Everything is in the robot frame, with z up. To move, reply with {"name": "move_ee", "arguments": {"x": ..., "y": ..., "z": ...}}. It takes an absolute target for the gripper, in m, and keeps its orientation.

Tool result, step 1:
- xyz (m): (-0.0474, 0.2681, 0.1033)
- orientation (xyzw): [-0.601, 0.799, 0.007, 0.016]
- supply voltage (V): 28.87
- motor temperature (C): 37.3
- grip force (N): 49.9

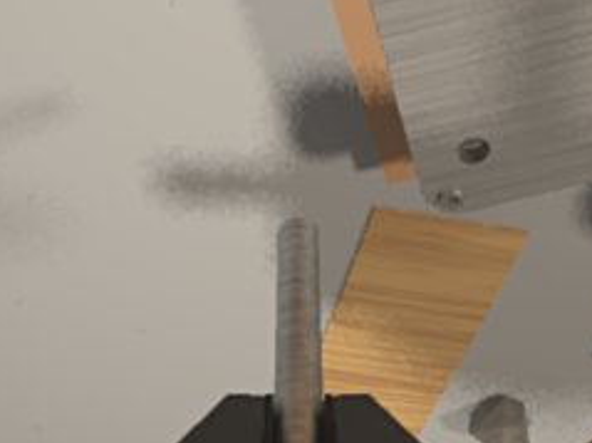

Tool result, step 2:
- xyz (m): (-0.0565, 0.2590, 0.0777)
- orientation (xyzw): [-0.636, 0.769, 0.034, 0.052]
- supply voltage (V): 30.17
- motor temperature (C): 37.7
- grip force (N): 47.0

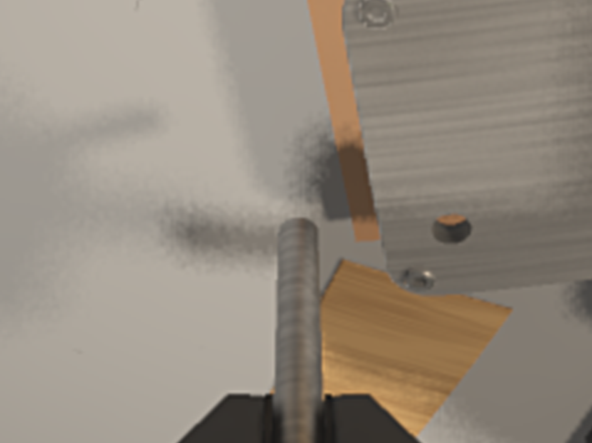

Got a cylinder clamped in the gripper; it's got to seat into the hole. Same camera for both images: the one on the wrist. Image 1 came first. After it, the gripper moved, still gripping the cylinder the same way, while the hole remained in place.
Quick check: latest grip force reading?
47.0 N
